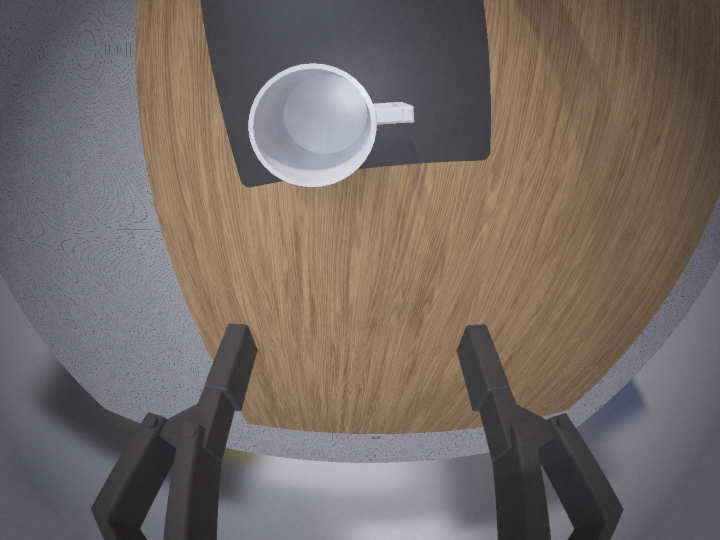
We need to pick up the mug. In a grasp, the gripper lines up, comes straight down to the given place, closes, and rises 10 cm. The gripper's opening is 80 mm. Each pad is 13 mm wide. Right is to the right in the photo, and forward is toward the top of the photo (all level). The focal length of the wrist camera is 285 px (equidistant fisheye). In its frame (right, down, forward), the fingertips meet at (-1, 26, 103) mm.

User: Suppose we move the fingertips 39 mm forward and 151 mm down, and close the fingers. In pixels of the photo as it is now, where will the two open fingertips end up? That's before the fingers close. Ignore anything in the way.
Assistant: (305, 145) and (409, 146)

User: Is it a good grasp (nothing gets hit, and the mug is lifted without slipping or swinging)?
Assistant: Yes

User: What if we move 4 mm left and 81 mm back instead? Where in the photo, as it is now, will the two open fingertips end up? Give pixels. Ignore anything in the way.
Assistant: (285, 421) and (418, 422)

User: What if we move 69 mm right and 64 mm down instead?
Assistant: (409, 247) and (531, 250)
